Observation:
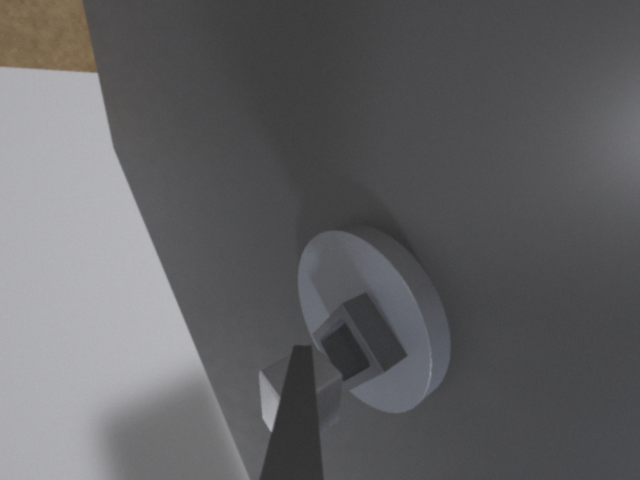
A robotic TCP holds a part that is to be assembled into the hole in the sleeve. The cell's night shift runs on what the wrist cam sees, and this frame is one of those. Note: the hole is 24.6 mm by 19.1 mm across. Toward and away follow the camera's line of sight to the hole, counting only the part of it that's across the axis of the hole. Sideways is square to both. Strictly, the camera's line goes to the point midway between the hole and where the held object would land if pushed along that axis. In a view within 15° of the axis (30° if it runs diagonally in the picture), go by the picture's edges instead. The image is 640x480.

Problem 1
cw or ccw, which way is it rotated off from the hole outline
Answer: ccw
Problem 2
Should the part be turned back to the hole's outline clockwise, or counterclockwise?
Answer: clockwise
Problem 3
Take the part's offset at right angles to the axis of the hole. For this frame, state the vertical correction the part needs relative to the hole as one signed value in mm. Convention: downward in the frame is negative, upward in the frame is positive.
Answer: +6 mm
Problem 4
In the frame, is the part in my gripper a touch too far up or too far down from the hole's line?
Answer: down
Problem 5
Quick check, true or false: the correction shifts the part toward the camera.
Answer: False
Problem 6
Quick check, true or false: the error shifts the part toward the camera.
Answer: True
